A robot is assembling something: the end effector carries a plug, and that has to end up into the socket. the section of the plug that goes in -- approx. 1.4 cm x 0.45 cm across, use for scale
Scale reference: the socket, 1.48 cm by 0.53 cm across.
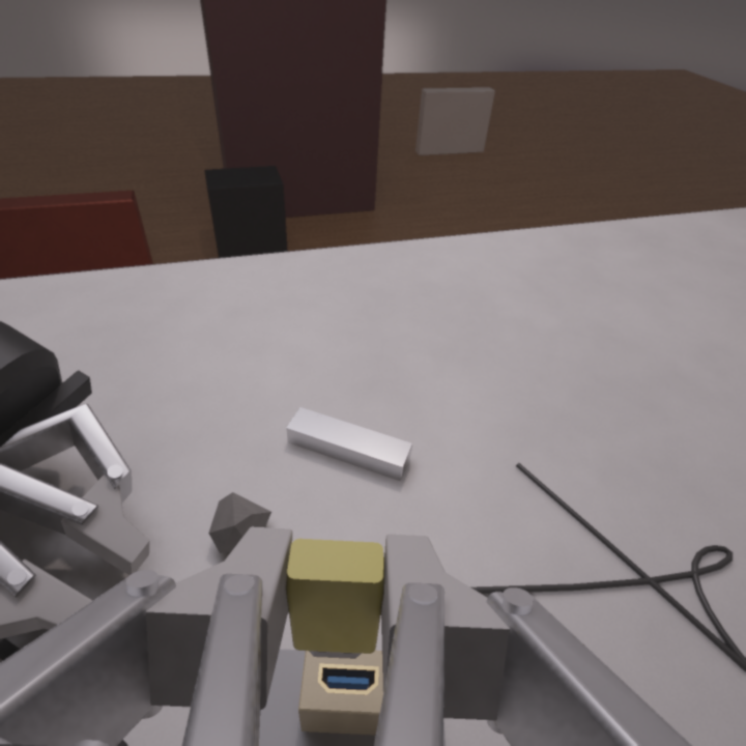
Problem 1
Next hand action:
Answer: Move the plug 3.6 mm right and 1.5 mm away from the camera. Then slide it straight in.
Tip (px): (335, 648)
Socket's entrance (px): (348, 679)
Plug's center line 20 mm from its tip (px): (335, 612)
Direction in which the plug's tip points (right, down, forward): [-0.06, 0.74, 0.67]
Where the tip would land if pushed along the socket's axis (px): (335, 685)
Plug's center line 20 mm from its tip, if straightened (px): (335, 612)
